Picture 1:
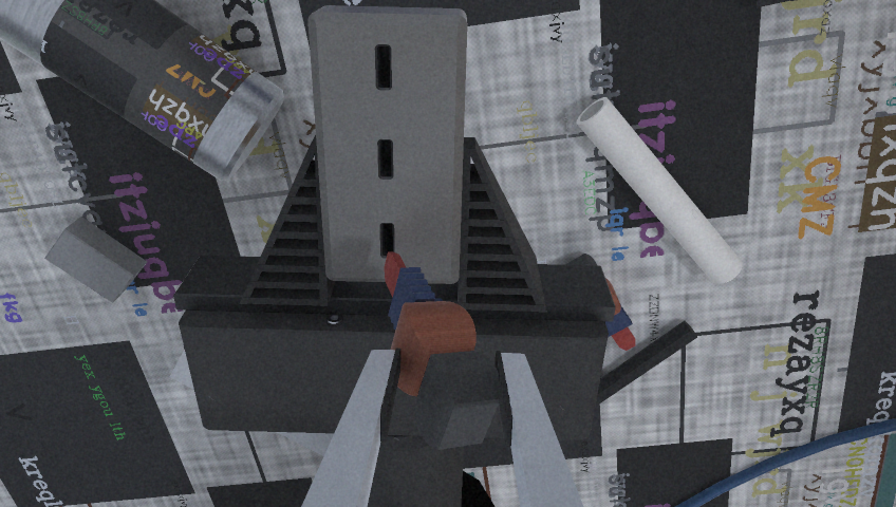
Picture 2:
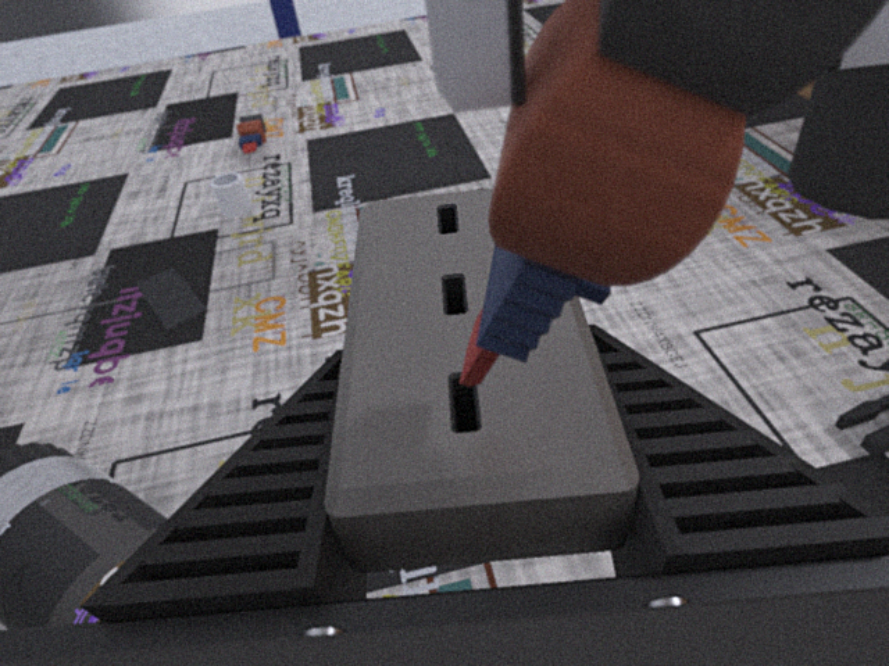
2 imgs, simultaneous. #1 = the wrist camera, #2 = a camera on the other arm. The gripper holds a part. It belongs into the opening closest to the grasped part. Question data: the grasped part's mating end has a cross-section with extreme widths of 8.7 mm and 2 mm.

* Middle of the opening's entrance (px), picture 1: x=387, y=240
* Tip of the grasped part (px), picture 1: x=388, y=259
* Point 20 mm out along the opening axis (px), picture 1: x=379, y=276
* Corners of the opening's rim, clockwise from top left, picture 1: x=381, y=224, x=392, y=224, x=392, y=256, x=382, y=256
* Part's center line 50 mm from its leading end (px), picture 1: x=460, y=407
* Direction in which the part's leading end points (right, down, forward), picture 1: [-0.36, -0.59, 0.73]
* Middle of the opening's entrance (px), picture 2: x=464, y=400
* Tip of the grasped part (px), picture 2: x=467, y=367
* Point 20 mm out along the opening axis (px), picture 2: x=449, y=277
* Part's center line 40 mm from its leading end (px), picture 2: x=657, y=53
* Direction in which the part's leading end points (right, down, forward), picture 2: [-0.29, 0.58, 0.76]
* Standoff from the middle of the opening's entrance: 0.0077 m
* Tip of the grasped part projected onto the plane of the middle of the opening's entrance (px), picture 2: x=472, y=410
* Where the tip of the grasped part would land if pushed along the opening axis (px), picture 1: x=390, y=246

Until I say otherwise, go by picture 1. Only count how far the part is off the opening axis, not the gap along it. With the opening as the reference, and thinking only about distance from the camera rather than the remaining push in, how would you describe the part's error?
Further from the camera than the target

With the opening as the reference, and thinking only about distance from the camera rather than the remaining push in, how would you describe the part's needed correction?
Closer to the camera

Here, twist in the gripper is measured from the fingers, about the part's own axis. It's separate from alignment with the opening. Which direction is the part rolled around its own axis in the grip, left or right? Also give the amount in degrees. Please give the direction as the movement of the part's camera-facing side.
Right, 14°

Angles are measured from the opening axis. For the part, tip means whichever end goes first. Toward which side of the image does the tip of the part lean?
Left

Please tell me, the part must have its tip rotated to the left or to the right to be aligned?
To the right.

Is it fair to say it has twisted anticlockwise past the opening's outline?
No

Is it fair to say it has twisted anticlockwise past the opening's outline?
No

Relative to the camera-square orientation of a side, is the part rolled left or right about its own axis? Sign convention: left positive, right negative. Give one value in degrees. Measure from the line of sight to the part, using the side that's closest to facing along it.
-32

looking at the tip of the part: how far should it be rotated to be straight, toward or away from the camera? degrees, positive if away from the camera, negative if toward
+7°

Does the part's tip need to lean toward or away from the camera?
It needs to lean away from the camera.

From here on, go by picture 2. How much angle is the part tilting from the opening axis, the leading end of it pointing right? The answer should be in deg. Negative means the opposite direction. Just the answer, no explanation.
-22

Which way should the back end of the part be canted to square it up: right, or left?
It should be canted left.
